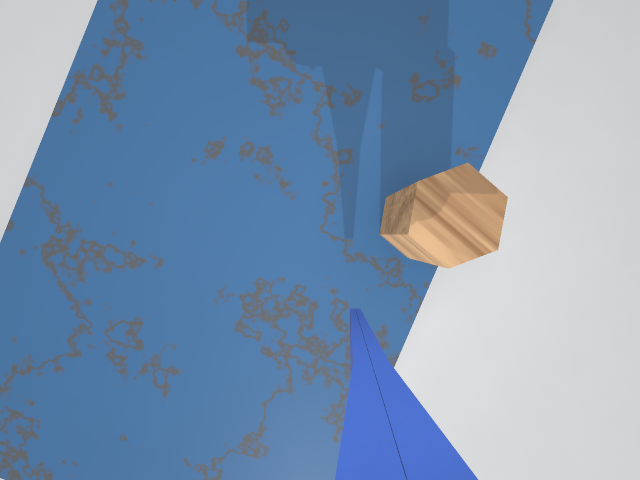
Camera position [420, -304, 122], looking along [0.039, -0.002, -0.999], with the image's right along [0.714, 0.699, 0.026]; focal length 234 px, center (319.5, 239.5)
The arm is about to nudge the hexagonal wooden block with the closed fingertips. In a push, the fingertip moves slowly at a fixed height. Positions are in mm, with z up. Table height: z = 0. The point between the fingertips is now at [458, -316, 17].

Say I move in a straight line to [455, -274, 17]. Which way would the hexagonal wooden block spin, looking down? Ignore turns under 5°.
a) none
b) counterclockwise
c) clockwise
a

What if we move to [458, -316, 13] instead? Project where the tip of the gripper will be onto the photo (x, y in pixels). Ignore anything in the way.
[353, 308]
